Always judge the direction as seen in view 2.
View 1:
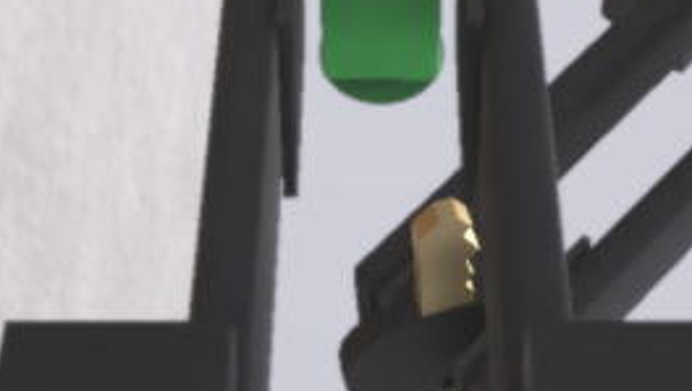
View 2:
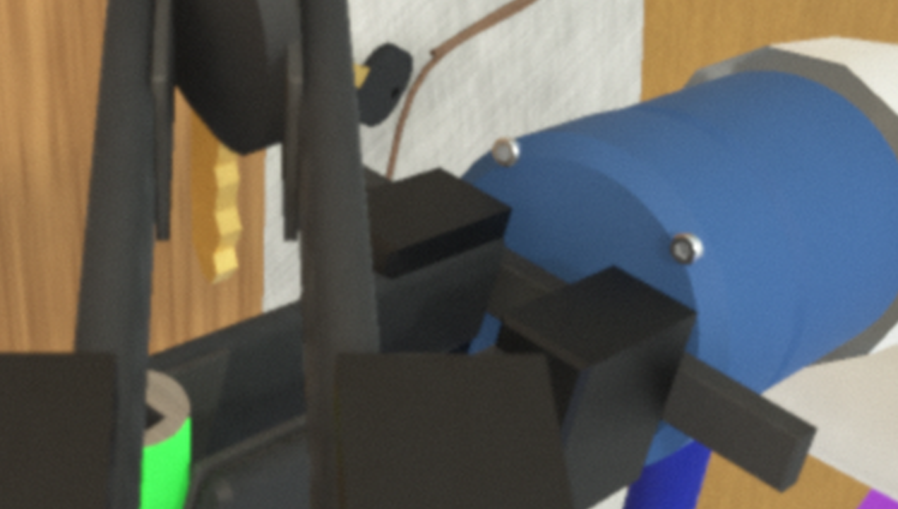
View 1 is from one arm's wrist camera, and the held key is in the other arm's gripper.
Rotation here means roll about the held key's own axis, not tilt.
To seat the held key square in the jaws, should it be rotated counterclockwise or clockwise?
Clockwise
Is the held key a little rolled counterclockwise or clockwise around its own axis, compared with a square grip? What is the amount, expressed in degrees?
Counterclockwise, 29 degrees
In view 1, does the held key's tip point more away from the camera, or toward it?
Toward
